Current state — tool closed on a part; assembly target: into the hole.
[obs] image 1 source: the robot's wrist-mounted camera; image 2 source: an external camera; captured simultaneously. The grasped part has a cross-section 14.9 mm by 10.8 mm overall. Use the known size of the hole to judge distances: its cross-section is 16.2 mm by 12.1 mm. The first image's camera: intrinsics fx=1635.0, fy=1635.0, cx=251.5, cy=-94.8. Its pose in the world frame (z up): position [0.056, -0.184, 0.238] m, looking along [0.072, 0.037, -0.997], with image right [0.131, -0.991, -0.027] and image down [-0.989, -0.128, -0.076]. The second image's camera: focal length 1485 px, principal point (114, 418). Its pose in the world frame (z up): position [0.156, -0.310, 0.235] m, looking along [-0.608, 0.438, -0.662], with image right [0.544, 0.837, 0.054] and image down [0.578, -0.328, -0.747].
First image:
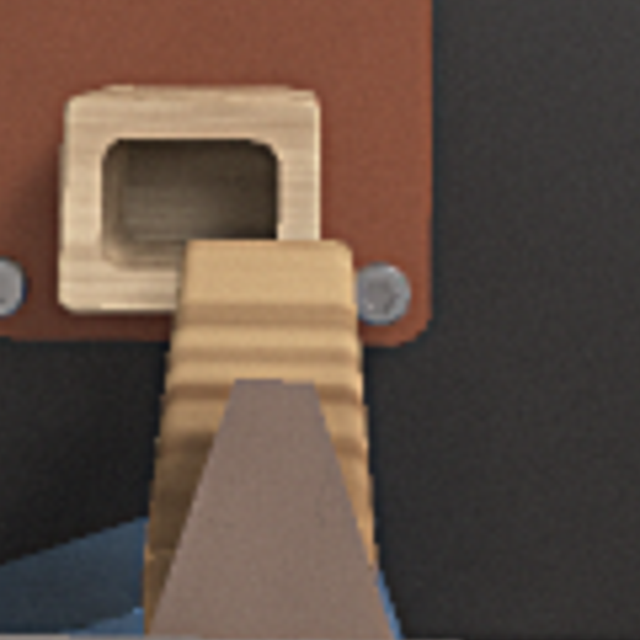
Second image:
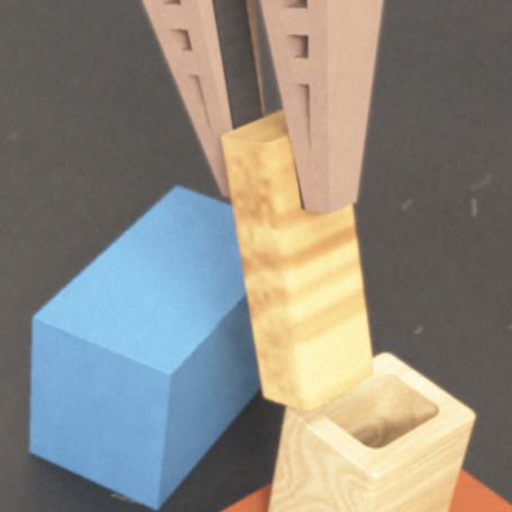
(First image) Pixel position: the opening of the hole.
(189, 205)

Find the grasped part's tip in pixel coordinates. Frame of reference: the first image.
(266, 294)

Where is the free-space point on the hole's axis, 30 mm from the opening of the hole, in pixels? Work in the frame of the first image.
(162, 250)

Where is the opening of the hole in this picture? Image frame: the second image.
(381, 410)

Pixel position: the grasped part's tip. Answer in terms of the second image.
(318, 384)

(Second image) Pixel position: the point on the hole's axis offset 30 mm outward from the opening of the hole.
(418, 249)

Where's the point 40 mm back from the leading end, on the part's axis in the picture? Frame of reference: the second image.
(281, 129)

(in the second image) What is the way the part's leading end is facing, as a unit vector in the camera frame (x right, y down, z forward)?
[0.19, 0.89, 0.42]

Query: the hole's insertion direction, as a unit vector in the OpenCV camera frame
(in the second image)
[-0.05, 0.75, 0.66]

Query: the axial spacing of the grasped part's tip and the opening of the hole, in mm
4 mm

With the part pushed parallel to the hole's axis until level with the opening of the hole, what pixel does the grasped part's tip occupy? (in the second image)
(315, 403)

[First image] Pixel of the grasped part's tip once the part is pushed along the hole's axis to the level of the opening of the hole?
(267, 287)

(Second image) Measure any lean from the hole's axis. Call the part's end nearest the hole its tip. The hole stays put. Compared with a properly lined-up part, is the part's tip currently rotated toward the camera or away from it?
The tip is rotated 12° toward the camera.

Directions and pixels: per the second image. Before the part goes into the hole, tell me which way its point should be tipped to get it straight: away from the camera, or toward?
Away

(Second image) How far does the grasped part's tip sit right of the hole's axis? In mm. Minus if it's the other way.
-10

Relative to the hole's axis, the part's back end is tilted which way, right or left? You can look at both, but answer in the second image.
Left

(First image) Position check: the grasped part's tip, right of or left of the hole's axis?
Right

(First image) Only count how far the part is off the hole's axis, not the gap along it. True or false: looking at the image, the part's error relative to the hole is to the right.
True

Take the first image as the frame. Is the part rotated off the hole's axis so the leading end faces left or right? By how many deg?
0 deg

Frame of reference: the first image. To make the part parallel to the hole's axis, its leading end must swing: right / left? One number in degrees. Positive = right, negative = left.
0
